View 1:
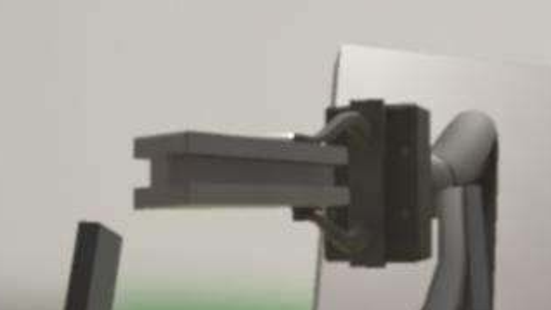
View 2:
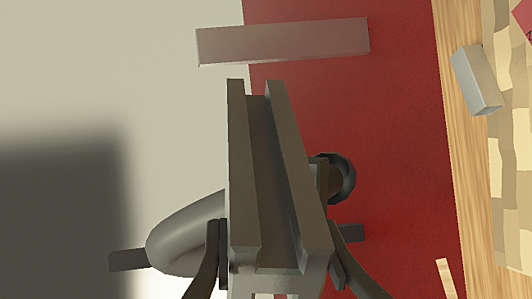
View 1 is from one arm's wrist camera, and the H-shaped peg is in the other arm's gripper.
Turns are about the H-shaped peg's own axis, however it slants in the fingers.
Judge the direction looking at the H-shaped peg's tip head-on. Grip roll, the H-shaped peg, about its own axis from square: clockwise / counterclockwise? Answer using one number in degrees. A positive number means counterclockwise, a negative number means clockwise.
+3
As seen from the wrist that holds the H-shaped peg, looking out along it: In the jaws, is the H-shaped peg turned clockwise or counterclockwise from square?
clockwise
